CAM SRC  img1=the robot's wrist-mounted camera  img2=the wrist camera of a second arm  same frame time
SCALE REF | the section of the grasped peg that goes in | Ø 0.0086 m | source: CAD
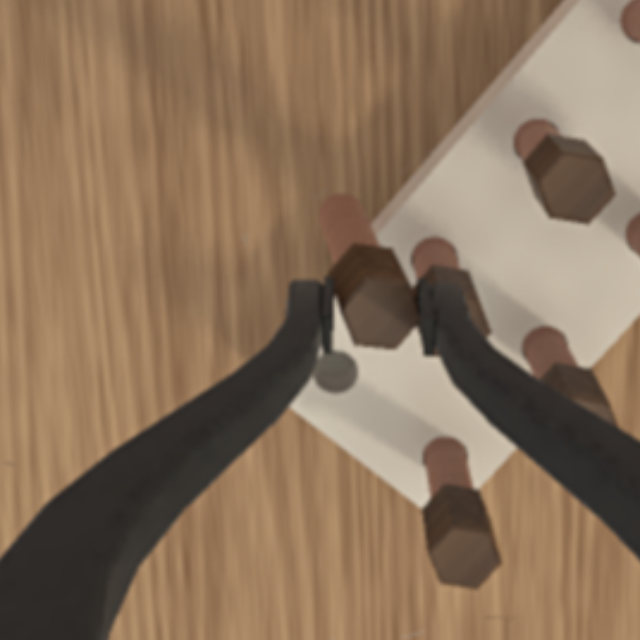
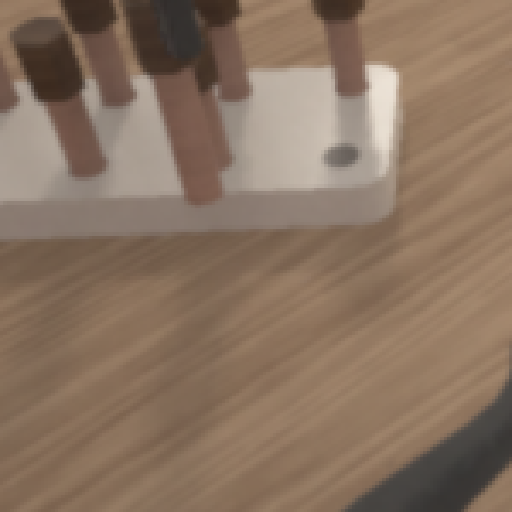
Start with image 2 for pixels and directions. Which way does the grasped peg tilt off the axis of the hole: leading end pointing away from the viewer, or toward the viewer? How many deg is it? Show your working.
If it were straight, the grasped peg would be seen about 52° from end-on
It's seen about 60° from end-on
Its tail end leans 60 - 52 = 8° away from the viewer, so its leading end points toward the viewer
Final answer: Toward, 8°

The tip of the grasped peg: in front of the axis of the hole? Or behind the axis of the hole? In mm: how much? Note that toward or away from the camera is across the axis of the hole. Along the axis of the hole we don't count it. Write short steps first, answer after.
Image 2: leading end at (204, 195), hole at (341, 155)
Image 1: leading end at (341, 215), hole at (335, 372)
Let g be the gap along the axis, d the offset away from image 2's camera, and s the offset to the right in image 2
s ≈ -32.3 mm
In image 2 it looks -3.4 mm out along the axis: 0.79 g + 0.61 d + 0.05 s = -3.4
In image 1 it looks 1.0 mm across the axis (right is positive): 0.92 d - 0.39 s = 1.0
Solving: g = 7.5 mm, d = -12.6 mm
Final answer: In front, 12.6 mm

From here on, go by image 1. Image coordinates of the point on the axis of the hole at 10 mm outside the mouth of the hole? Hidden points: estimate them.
(335, 391)

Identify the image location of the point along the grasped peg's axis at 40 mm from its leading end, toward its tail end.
(373, 293)

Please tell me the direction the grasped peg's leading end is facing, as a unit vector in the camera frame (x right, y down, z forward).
[-0.11, -0.25, 0.96]

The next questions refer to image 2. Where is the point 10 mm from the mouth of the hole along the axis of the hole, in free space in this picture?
(335, 122)

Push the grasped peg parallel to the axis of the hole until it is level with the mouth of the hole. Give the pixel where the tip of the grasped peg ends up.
(211, 219)

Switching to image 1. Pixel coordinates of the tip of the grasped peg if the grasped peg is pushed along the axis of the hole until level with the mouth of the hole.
(340, 205)

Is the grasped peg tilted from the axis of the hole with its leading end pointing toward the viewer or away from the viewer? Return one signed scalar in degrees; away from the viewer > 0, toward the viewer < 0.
-4

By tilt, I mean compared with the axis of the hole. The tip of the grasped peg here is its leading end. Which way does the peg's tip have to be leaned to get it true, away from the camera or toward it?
Away
